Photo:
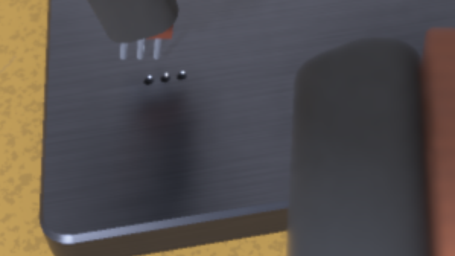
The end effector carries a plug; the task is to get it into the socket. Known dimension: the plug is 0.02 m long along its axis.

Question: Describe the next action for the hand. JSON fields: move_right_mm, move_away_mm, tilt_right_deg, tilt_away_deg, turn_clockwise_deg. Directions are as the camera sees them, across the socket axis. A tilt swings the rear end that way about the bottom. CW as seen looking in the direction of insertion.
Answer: {"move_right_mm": 3.0, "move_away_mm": -3.4, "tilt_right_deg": -12, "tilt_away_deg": 1, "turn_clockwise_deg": 0}
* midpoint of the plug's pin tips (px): (140, 56)
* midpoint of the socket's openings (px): (165, 78)
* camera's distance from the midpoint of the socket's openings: 14.6 cm
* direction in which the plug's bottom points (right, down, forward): [-0.18, 0.72, 0.67]
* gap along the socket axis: 0.2 cm
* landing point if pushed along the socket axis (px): (142, 66)
